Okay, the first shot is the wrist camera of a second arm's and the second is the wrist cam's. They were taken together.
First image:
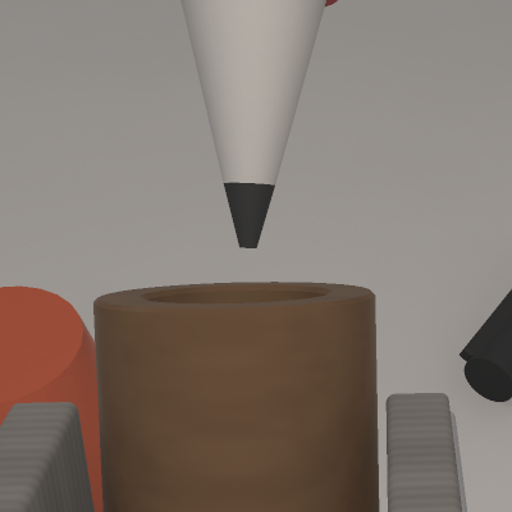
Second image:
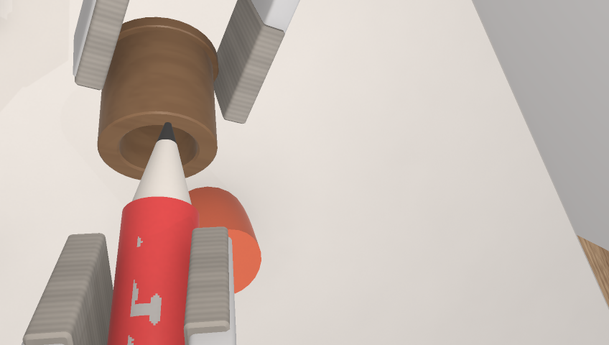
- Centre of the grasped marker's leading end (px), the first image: (248, 248)
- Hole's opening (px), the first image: (238, 293)
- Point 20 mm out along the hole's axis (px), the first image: (231, 90)
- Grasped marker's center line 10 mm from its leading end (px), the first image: (250, 129)
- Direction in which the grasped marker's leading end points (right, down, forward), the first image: [-0.03, 1.00, 0.05]
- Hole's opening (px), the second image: (158, 150)
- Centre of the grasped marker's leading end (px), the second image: (168, 124)
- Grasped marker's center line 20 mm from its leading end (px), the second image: (161, 208)
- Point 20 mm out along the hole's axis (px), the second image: (158, 224)
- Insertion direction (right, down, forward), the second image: [-0.13, -0.82, 0.55]
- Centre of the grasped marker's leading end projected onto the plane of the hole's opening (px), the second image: (167, 104)
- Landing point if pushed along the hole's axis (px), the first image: (250, 311)

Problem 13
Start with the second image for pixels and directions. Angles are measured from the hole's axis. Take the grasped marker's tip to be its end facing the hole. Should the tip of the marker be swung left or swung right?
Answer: It should be swung left.

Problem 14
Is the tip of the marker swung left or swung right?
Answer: It's swung right.

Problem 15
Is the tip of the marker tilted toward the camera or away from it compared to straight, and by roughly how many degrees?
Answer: Toward the camera, 2.4°

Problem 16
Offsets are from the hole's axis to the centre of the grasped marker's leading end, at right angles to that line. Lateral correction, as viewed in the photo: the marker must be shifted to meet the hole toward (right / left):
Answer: Left

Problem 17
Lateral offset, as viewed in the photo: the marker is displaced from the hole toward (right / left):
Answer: Right

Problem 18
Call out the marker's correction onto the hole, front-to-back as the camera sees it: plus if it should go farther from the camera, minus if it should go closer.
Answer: +16.5 mm

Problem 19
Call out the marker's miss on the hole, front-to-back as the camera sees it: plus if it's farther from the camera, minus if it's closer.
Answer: -16.5 mm
